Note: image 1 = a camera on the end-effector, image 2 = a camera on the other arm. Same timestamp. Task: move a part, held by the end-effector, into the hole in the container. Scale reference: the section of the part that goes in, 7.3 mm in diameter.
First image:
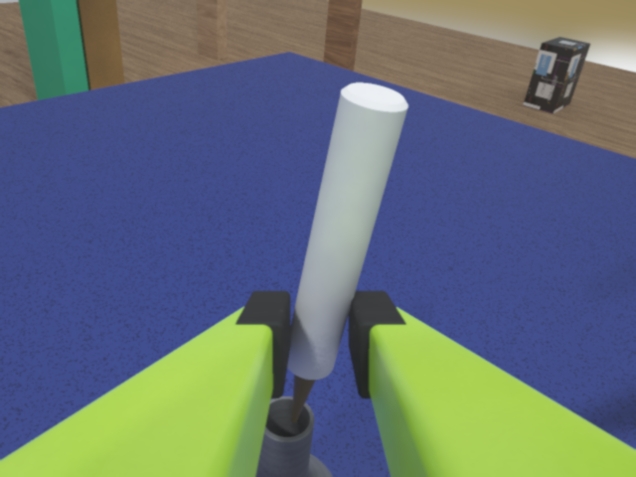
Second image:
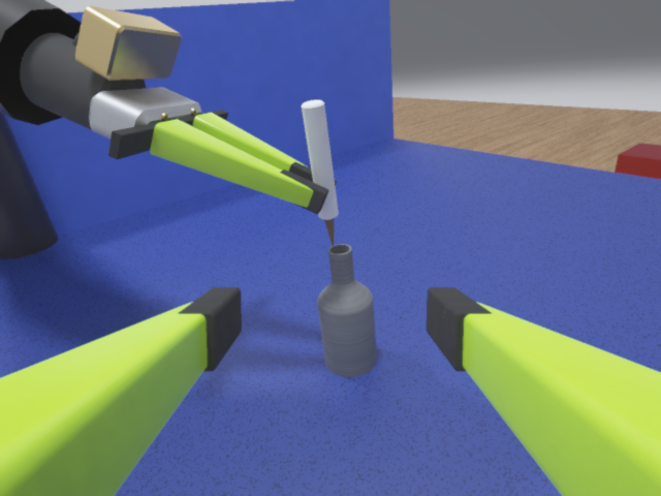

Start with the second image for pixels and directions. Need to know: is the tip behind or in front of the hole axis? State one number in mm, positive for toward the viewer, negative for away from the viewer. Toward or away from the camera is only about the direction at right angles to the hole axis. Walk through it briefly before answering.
The second image: tip at [332, 245], hole at [340, 249]
The first image: tip at [294, 420], hole at [286, 417]
Let g be the gap along the axis, d the offset away from the second image's camera, and s the offset to the right in the second image
s ≈ -4.5 mm
In the second image it looks 3.0 mm out along the axis: 0.89 g + 0.45 d = 3.0
In the first image it looks 2.2 mm across the axis (right is positive): -0.96 d - 0.26 s = 2.2
Solving: g = 3.9 mm, d = -1.1 mm
Answer: 1.1

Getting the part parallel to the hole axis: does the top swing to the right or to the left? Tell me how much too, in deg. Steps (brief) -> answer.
Tip at [332, 245]
50 mm back along its center line: [323, 177]
If it were straight, that would be at [325, 174]
The difference has a component of 2.3 px to the left
At about 1.61 px/mm, that's 2.3 / 1.61 = 1.4 mm
Its top leans asin(1.4 / 50) = 2° that way, so its tip points to the right
Answer: right, 2°

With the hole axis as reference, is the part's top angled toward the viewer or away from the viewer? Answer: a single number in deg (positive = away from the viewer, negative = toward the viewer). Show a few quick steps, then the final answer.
Tip at [332, 245]
50 mm back along its center line: [323, 177]
If it were straight, that would be at [325, 174]
The difference has a component of 2.2 px toward the viewer
At about 0.47 px/mm, that's 2.2 / 0.47 = 4.7 mm
Its top leans asin(4.7 / 50) = 5° that way, so its tip points away from the viewer
Answer: -5

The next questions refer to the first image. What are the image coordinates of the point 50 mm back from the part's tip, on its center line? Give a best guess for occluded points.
[329, 280]

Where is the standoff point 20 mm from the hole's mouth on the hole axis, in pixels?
[290, 368]

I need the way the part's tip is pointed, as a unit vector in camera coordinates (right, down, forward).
[-0.18, 0.83, 0.53]

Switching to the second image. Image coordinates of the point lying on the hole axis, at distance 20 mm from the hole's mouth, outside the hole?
[337, 222]

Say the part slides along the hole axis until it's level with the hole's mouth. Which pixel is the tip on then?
[333, 250]

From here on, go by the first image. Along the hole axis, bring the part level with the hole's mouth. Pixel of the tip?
[293, 429]

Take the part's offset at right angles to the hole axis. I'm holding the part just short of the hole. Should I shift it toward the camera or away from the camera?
I should shift it away from the camera.

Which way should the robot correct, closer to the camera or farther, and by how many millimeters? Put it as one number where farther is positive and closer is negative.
+4.1 mm
